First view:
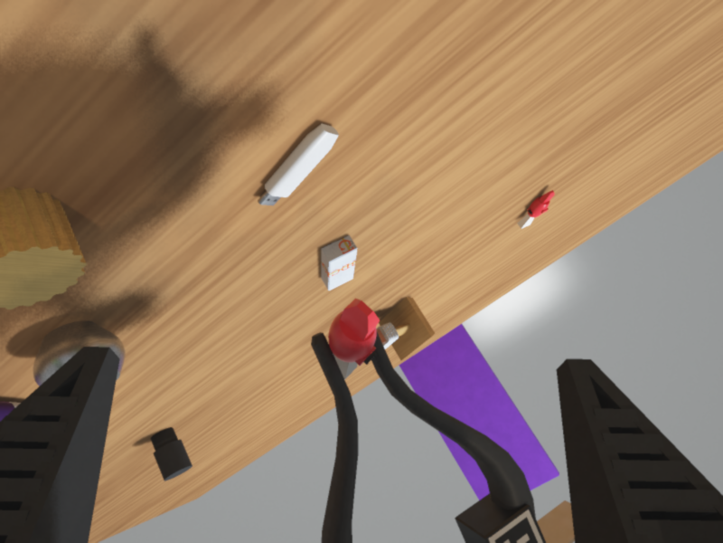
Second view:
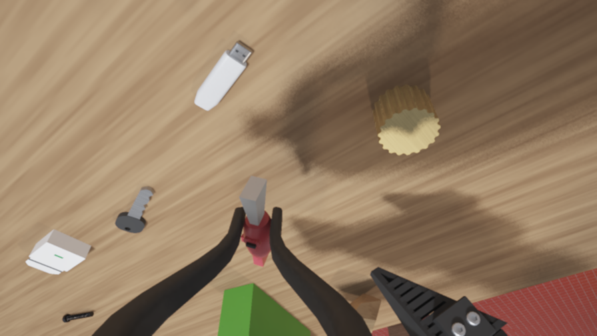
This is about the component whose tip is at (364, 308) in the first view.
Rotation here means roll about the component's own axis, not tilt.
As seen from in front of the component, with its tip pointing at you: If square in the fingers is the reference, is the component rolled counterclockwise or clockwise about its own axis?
counterclockwise

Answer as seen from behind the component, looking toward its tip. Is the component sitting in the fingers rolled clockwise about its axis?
yes

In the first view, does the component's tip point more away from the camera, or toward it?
toward

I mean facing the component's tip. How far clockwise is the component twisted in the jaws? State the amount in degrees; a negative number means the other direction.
-17.8

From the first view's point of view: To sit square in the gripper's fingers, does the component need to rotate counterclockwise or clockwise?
clockwise
